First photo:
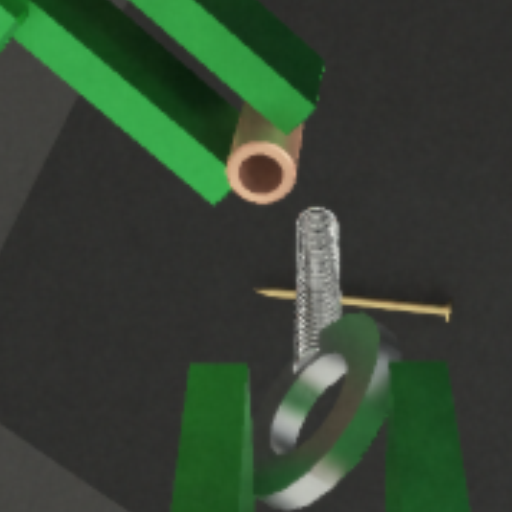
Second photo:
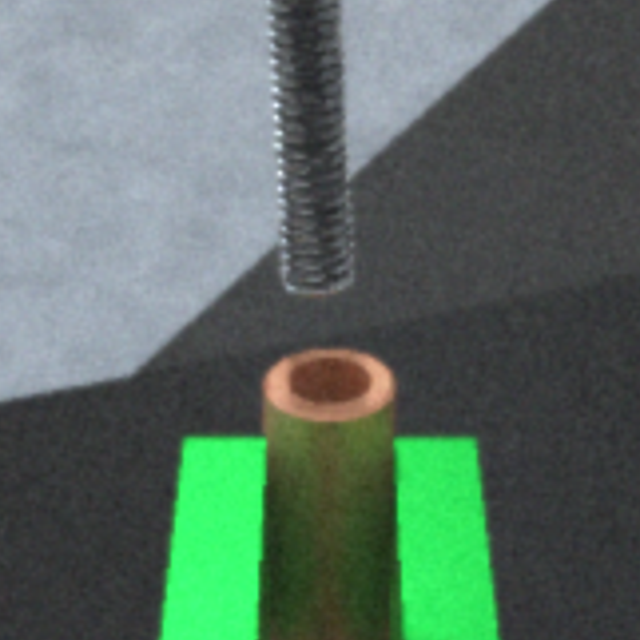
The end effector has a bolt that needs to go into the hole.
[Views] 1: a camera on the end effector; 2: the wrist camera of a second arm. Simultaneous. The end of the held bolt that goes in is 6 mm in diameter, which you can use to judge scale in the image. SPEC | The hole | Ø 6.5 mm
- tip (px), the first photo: (316, 224)
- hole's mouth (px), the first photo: (260, 174)
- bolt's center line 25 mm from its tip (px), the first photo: (318, 322)
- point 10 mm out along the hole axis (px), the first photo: (253, 208)
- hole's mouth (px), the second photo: (329, 380)
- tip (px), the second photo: (317, 282)
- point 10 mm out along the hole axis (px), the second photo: (329, 264)
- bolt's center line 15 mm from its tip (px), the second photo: (309, 106)
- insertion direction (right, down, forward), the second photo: [0.00, 0.87, 0.50]
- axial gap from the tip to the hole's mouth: 3 mm
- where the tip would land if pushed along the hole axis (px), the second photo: (317, 312)
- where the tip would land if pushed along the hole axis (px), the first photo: (317, 214)
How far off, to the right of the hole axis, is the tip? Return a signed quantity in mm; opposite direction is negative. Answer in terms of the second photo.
-1
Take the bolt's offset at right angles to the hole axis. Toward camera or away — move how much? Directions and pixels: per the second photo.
10 mm toward the camera.
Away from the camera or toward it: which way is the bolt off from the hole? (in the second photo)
away
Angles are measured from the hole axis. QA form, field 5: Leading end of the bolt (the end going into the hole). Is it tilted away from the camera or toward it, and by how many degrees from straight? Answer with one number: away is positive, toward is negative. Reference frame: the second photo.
-3°
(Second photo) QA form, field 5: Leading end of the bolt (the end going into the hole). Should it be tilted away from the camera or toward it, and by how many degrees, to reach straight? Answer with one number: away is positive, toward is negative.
3°
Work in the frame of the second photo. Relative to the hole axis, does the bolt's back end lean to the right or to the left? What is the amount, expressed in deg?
left, 2°
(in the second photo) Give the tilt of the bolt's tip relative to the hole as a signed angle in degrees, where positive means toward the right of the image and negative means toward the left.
+2°
